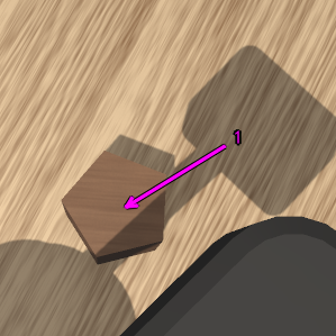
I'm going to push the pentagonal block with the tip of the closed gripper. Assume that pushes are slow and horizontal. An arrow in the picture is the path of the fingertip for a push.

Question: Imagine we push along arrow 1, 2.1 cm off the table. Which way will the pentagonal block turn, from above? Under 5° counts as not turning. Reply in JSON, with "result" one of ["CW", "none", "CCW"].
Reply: {"result": "none"}

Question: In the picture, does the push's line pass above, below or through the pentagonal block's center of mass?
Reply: Through it

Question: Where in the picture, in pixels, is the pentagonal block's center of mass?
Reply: [117, 211]

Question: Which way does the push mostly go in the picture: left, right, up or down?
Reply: left
